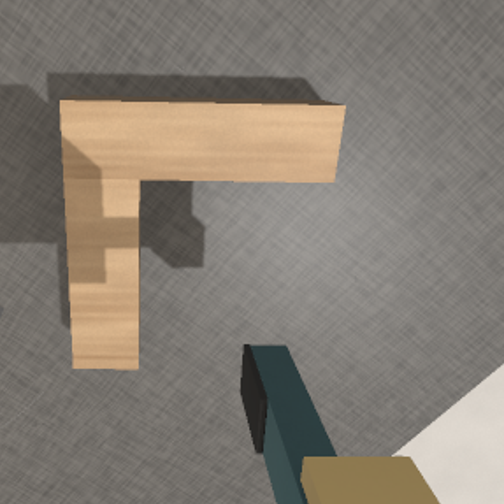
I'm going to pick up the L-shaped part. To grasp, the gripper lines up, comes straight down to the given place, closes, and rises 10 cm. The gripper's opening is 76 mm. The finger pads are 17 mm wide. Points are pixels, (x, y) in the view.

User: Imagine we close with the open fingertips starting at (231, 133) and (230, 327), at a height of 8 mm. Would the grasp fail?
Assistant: Yes
